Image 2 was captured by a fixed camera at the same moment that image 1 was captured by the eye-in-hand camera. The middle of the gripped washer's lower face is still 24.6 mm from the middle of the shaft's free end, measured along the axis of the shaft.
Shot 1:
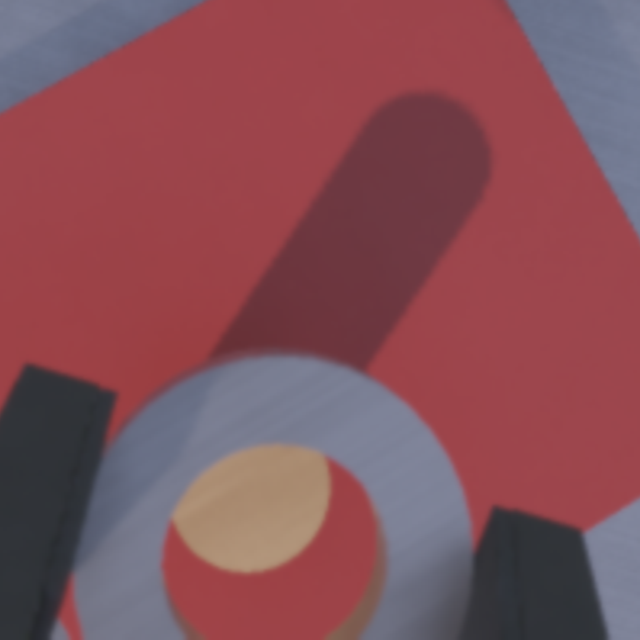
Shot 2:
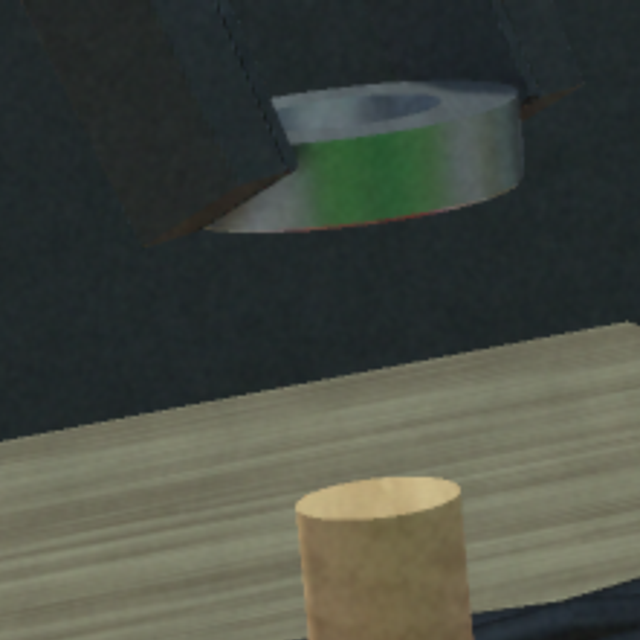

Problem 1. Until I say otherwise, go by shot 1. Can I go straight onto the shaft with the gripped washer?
Yes. It's lined up and straight, so push it straight on.
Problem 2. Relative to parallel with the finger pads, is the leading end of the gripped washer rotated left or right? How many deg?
0°
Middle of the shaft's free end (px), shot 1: (249, 488)
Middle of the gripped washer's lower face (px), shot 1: (269, 543)
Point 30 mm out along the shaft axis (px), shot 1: (274, 557)
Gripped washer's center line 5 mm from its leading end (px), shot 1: (273, 556)
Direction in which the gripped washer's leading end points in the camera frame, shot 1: [-0.13, 0.13, 0.98]
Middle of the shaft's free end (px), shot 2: (377, 497)
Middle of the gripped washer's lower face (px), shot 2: (350, 197)
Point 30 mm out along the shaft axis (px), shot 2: (343, 128)
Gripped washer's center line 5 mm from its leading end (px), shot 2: (344, 133)
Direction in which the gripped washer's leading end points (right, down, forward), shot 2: [0.13, 0.92, 0.36]
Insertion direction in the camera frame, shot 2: [0.13, 0.92, 0.36]
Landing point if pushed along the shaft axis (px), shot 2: (378, 497)
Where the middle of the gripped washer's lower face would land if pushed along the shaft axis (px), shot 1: (249, 488)
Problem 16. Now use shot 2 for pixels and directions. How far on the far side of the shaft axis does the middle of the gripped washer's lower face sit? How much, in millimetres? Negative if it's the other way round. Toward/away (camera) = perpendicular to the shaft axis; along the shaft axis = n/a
0.0
